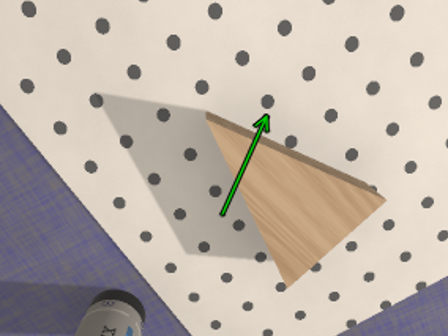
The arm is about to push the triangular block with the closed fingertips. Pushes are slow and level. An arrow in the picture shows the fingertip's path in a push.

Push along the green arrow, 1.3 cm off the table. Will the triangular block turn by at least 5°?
Yes
